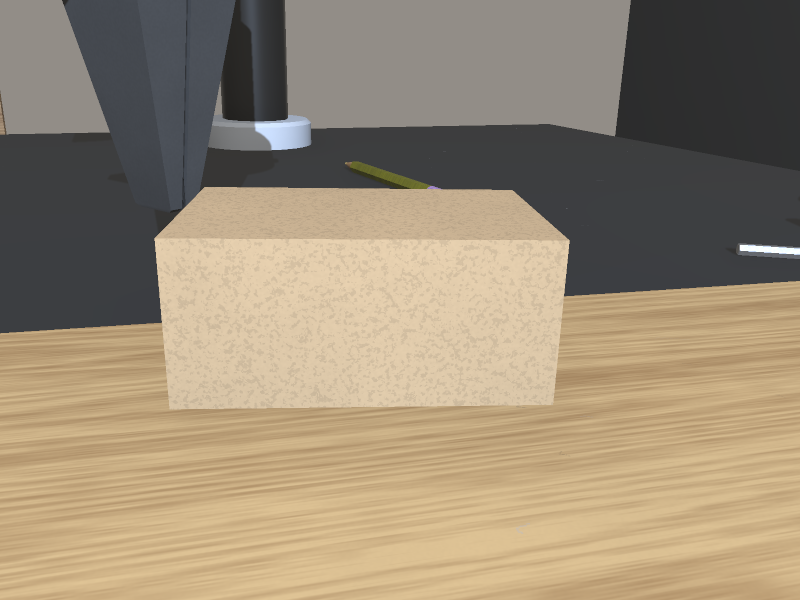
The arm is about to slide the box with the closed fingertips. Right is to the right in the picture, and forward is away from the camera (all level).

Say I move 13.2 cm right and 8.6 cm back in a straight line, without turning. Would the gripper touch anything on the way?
Yes.
